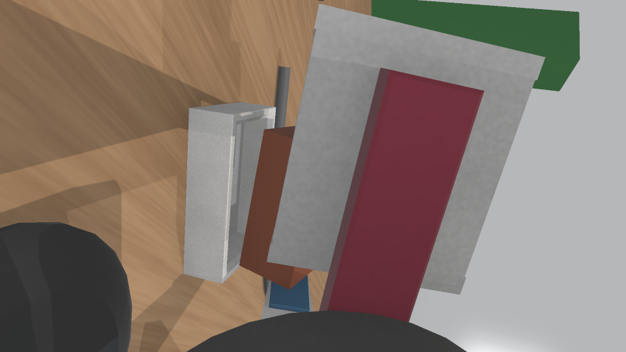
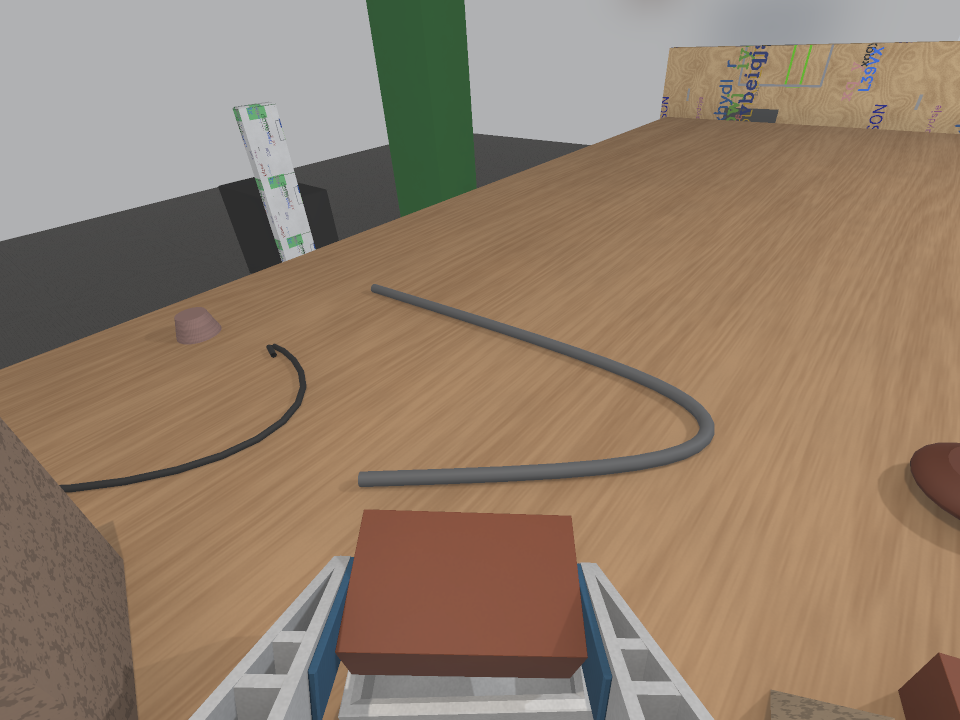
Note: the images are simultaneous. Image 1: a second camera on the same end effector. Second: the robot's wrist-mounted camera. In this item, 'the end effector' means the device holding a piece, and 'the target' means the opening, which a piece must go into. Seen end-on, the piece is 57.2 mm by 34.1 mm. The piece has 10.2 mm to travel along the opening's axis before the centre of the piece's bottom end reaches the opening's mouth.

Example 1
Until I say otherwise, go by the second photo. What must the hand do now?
Swing the piece's back end 4 degrees left and 12 degrees to the far side, pivoting on its leading end. Shift the piece 0.5 mm right. Then slide it straight in.
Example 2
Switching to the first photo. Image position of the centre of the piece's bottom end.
[273, 192]
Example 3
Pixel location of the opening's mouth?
[251, 189]
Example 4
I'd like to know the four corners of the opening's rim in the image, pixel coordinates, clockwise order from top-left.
[238, 126], [271, 117], [261, 237], [228, 268]
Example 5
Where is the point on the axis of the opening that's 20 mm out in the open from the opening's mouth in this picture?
[295, 197]
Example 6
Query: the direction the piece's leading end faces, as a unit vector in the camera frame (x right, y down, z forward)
[-0.87, -0.31, 0.38]
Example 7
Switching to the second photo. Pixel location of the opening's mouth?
[469, 625]
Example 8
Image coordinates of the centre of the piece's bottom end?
[464, 606]
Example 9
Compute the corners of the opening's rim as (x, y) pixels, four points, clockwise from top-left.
[382, 572], [559, 566], [576, 690], [358, 695]
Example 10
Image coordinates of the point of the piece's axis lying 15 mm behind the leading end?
[465, 588]
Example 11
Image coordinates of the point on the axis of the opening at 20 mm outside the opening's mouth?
[463, 589]
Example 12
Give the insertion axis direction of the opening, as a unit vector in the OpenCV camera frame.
[0.05, 0.82, 0.58]
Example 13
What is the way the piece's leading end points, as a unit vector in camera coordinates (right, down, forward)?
[-0.05, 0.69, 0.73]
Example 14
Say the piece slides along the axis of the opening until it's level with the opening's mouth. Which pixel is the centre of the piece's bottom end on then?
[467, 624]
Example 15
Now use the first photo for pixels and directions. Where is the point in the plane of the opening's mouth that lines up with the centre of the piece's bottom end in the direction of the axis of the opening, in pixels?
[251, 187]
